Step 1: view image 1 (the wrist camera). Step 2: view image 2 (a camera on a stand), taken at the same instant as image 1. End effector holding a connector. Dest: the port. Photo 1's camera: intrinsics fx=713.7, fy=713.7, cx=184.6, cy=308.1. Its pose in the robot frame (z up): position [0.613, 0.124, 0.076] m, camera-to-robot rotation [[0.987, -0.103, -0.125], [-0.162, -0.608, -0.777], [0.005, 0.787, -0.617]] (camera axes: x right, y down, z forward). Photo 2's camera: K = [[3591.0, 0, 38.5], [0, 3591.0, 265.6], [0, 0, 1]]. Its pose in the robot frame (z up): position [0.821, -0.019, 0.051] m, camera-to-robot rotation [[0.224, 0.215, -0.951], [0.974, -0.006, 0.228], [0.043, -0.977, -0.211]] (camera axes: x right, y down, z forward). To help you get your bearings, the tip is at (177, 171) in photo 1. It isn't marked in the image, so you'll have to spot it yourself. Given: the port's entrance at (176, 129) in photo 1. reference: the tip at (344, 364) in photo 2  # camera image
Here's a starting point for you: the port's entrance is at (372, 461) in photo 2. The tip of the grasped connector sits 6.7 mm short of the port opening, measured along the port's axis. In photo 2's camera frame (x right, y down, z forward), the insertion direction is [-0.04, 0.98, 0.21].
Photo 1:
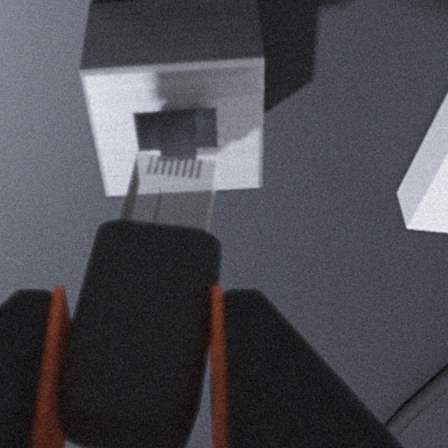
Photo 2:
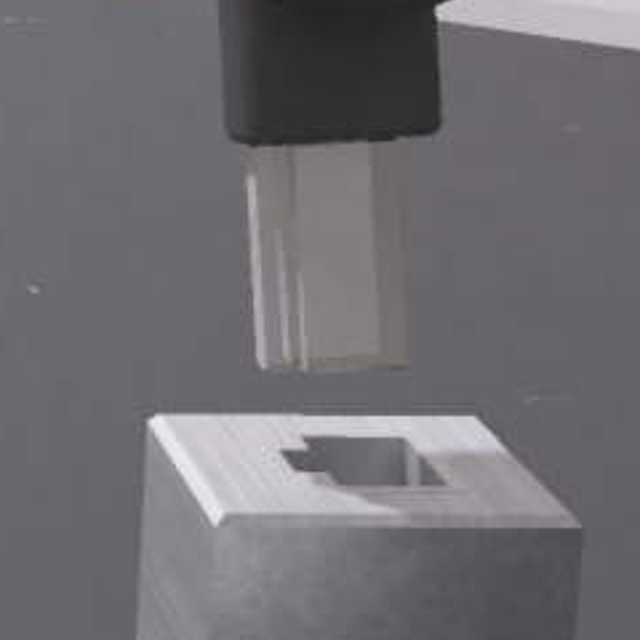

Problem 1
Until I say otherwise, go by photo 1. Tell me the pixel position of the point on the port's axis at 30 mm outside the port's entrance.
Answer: (175, 282)

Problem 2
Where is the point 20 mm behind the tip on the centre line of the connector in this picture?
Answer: (154, 281)

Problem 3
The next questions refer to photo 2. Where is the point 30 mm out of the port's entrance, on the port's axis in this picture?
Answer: (401, 15)

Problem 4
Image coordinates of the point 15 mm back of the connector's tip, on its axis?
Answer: (331, 137)

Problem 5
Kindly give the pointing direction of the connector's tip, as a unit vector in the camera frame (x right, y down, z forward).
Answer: [0.06, 1.00, 0.07]

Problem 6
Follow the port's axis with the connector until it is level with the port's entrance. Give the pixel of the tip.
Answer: (338, 461)

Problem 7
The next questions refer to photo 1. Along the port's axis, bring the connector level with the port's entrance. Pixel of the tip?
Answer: (177, 142)

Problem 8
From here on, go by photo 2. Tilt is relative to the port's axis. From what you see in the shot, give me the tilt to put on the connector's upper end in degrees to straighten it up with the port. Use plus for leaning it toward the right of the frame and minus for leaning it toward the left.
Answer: 7°

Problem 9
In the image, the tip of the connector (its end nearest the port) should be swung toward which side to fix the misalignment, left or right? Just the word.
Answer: left

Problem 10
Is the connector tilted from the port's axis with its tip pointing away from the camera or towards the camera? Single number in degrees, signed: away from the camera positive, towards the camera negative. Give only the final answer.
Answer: -8

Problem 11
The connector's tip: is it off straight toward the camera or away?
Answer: Toward, by 8°.

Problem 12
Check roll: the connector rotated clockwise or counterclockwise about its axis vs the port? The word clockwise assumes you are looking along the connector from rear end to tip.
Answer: clockwise

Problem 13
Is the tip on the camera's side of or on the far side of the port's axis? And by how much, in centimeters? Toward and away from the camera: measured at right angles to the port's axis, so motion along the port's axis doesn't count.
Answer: 0.06 cm to the camera's side

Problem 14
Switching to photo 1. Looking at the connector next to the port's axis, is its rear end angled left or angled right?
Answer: left

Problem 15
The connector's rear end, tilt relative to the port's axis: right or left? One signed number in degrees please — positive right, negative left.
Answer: -9

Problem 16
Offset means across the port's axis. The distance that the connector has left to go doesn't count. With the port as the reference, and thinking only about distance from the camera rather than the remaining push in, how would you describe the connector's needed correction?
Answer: Closer to the camera

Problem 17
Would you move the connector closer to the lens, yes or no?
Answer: Yes
